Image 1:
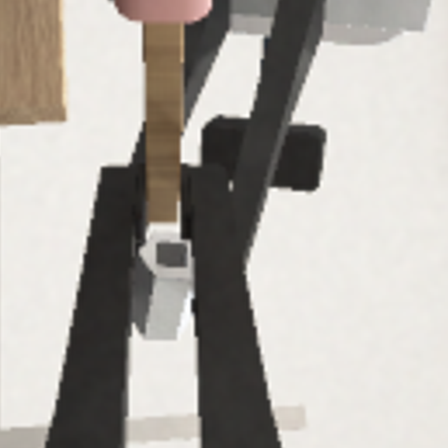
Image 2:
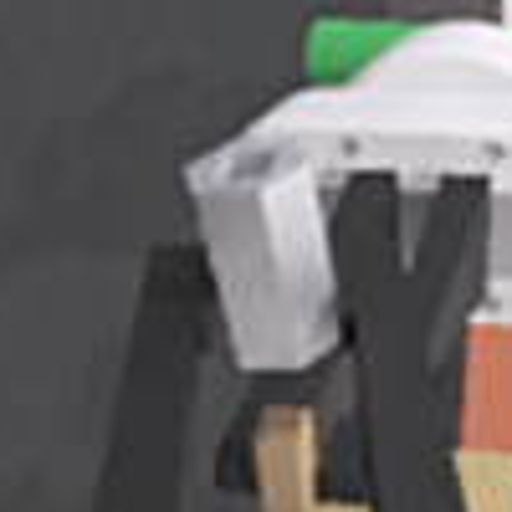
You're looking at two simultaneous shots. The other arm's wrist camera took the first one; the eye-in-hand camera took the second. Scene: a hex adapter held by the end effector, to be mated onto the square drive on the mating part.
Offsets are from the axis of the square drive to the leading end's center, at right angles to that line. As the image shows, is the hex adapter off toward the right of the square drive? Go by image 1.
Yes
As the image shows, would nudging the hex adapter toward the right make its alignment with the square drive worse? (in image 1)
Yes
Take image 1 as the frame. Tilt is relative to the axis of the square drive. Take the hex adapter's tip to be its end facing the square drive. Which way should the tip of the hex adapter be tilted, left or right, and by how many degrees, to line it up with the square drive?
Left, 7 degrees
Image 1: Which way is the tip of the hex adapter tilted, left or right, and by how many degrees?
Right, 7 degrees
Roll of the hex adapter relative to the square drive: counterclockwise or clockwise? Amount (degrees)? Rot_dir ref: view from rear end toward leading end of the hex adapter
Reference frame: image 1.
1 degree clockwise
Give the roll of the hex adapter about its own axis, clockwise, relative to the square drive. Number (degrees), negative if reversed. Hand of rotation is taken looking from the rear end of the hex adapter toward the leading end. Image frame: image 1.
+1
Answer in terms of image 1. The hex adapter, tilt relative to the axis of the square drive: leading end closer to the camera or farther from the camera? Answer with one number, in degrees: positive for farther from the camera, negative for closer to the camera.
+1
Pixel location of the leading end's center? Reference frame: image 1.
[172, 254]
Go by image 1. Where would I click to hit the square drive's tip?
[163, 214]
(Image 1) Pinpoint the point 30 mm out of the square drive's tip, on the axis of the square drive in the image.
[163, 297]
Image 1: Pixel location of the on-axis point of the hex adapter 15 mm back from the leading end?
[164, 294]
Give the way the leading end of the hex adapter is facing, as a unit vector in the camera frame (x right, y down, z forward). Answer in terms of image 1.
[0.12, -0.67, -0.74]
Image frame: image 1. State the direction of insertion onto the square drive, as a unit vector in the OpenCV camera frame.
[0.00, -0.65, -0.76]
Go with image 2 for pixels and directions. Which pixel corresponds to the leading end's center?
[286, 338]
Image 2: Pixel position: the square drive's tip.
[281, 420]
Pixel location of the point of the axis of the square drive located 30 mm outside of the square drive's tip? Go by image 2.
[259, 225]
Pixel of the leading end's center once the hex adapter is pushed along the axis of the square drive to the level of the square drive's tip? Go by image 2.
[295, 424]
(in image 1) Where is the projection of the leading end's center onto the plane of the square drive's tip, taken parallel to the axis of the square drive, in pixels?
[172, 212]
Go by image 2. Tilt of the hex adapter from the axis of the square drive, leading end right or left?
Right
